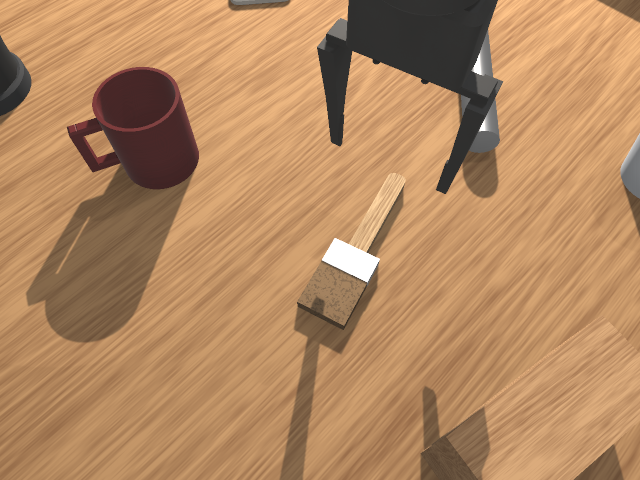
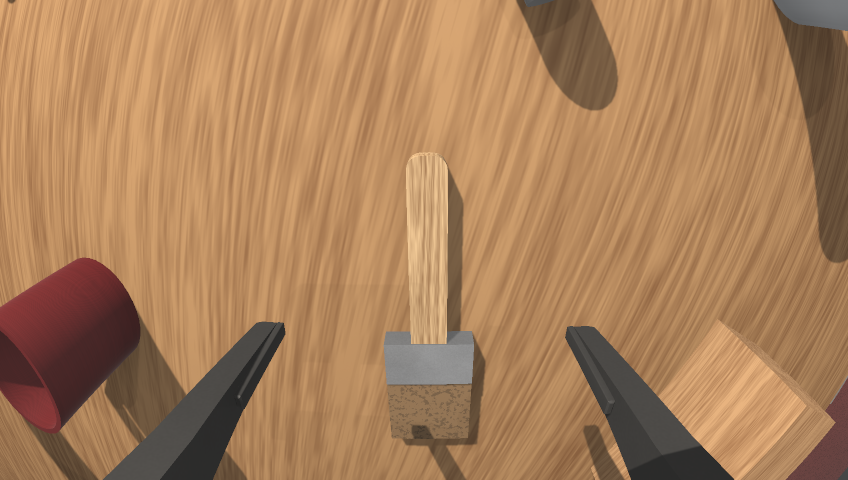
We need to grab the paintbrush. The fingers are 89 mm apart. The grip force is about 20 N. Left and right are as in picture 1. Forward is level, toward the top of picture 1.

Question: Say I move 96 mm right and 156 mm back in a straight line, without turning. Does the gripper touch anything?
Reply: Yes
